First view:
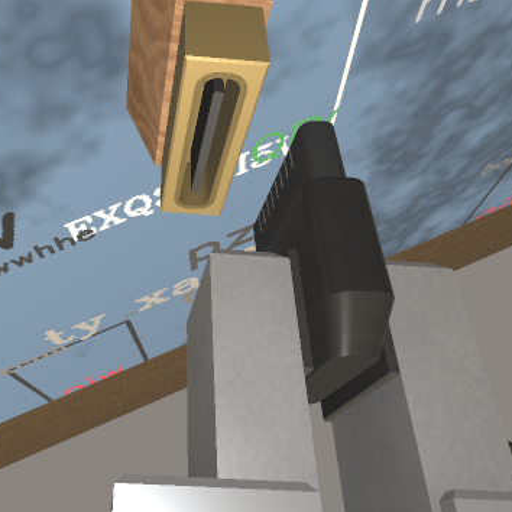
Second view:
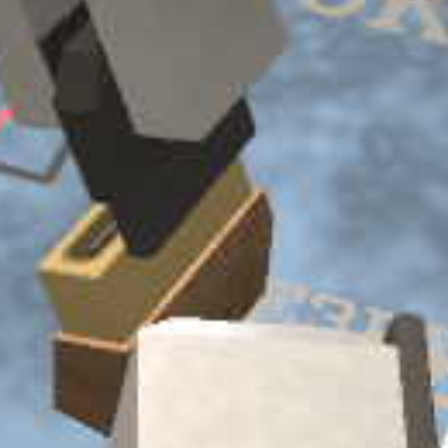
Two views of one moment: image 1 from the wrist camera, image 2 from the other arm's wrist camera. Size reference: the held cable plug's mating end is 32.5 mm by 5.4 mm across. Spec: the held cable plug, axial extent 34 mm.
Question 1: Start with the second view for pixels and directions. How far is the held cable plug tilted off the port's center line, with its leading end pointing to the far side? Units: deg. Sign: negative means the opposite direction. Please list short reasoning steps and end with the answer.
Leading end at [193, 190]
10 mm back along its center line: [175, 138]
If it were straight, that would be at [173, 136]
The difference has a component of 1.7 px to the near side
At about 3.32 px/mm, that's 1.7 / 3.32 = 0.5 mm
Its back end leans asin(0.5 / 10) = 3° that way, so its leading end points to the far side
Answer: 3

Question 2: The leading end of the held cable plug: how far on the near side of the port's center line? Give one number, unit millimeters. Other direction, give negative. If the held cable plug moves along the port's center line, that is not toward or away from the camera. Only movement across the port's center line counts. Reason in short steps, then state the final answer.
The second view: leading end at [193, 190], port at [134, 195]
The first view: leading end at [287, 183], port at [205, 151]
Let g be the gap along the axis, d the offset away from the second view's camera, and s the offset to the right in the second view
s ≈ 8.9 mm
In the second view it looks -2.6 mm out along the axis: 0.86 g + 0.51 d - 0.01 s = -2.6
In the first view it looks 6.2 mm out along the axis: 0.76 g - 0.54 d - 0.37 s = 6.2
Solving: g = 4.1 mm, d = -11.8 mm
Answer: 11.8

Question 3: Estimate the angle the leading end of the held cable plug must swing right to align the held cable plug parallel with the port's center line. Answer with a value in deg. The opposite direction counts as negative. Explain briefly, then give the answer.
Leading end at [193, 190]
10 mm back along its center line: [175, 138]
If it were straight, that would be at [173, 136]
The difference has a component of 0.5 px right
At about 6.75 px/mm, that's 0.5 / 6.75 = 0.1 mm
Its back end leans asin(0.1 / 10) = 1° that way, so its leading end points left
Answer: 1
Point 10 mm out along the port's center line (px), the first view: [207, 197]
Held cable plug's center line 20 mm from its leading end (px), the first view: [306, 289]
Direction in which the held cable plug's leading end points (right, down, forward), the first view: [-0.01, -0.85, 0.53]
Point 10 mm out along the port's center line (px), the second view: [114, 144]
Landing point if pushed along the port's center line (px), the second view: [202, 212]
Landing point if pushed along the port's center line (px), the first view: [285, 164]

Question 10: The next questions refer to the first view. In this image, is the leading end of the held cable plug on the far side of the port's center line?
Yes

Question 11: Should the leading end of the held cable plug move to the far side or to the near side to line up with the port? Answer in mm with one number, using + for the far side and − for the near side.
-5.9

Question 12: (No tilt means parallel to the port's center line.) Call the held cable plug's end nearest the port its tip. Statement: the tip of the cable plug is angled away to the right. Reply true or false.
false

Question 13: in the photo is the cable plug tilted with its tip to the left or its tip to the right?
left

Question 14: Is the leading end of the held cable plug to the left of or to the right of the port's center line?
Right

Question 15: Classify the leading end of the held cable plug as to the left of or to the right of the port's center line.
Right
